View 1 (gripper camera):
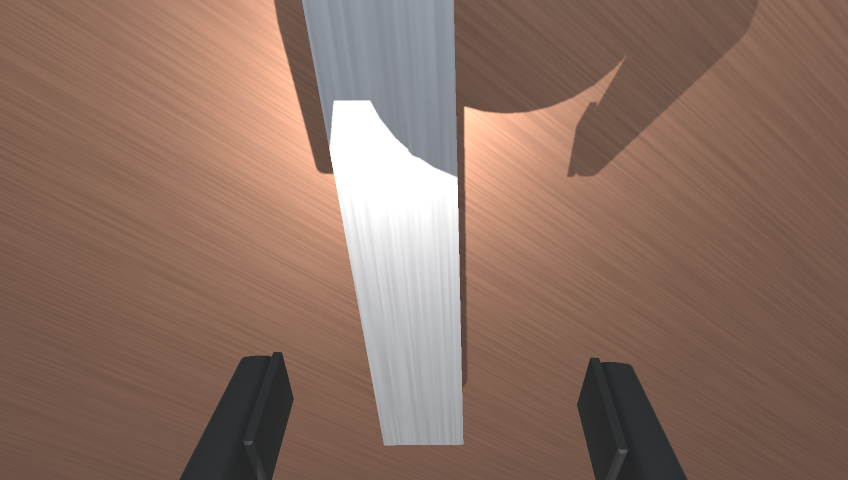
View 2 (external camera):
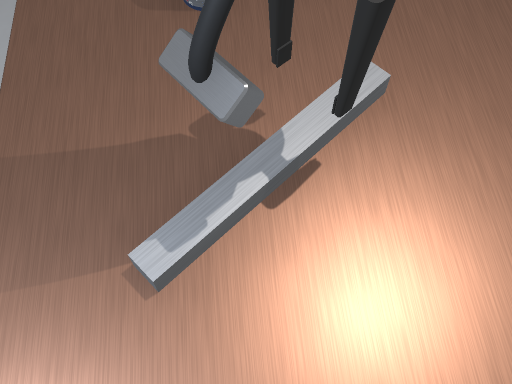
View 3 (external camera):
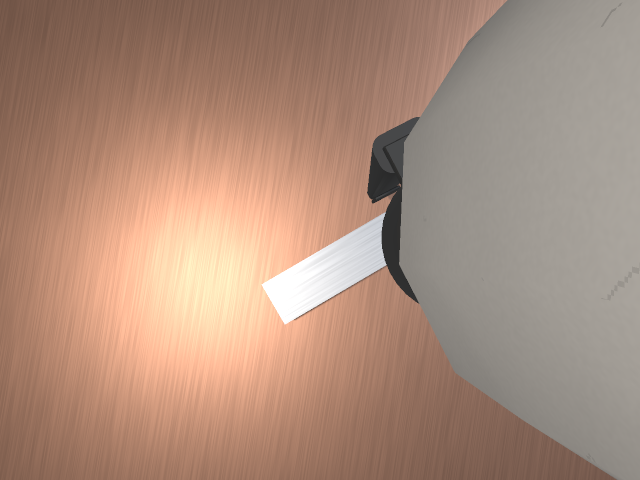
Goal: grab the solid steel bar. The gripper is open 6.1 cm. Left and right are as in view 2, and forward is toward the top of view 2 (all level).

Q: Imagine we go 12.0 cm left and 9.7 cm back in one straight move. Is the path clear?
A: Yes.
